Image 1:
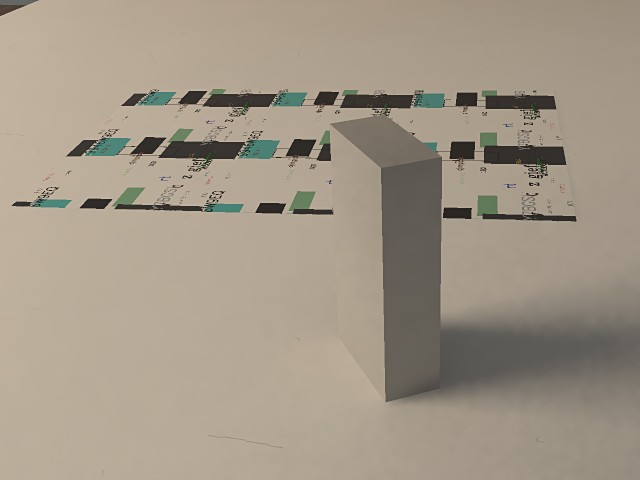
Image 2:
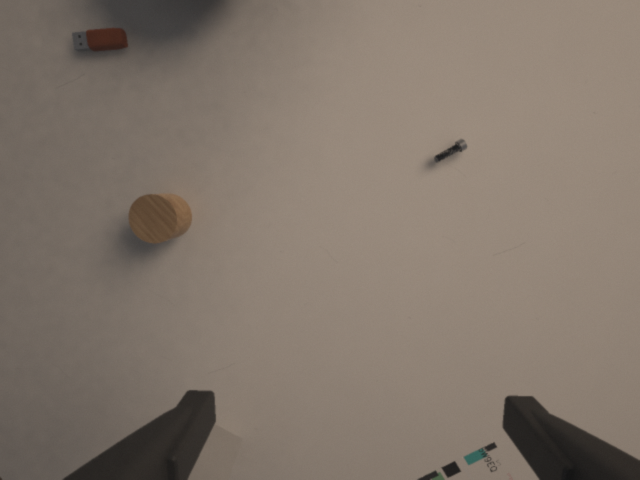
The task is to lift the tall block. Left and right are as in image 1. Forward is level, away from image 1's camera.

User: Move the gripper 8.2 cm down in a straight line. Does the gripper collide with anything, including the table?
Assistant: No.
